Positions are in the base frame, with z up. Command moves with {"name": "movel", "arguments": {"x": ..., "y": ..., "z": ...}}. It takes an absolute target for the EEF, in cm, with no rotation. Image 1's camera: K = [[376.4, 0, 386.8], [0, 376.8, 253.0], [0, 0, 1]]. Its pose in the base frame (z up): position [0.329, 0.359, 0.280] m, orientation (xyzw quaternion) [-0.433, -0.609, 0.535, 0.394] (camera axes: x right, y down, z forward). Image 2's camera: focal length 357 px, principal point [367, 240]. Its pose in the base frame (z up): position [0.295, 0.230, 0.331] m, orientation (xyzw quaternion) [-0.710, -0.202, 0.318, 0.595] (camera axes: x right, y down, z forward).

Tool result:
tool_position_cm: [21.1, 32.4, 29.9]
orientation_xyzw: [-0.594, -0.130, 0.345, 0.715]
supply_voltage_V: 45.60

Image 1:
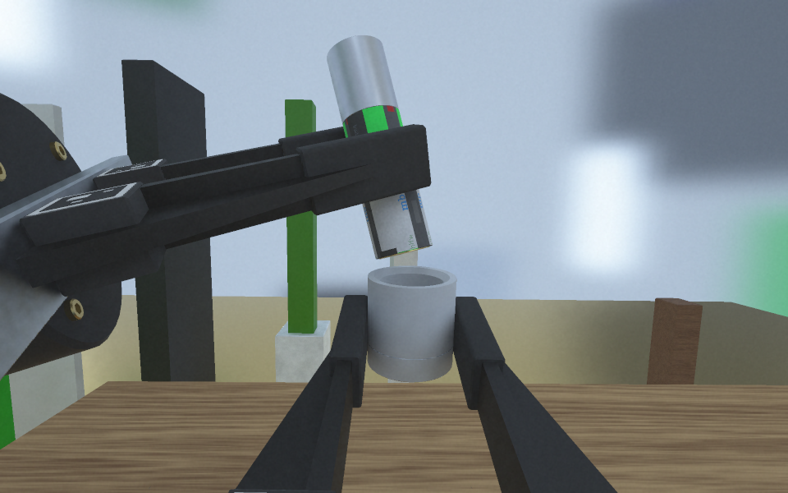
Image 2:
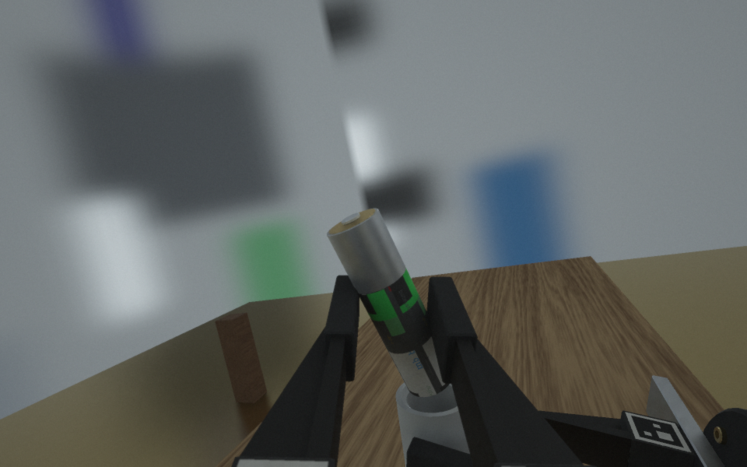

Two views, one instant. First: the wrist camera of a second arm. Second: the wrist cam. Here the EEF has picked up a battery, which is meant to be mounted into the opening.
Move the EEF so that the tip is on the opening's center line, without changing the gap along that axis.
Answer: {"name": "movel", "arguments": {"x": 21.0, "y": 32.6, "z": 29.9}}
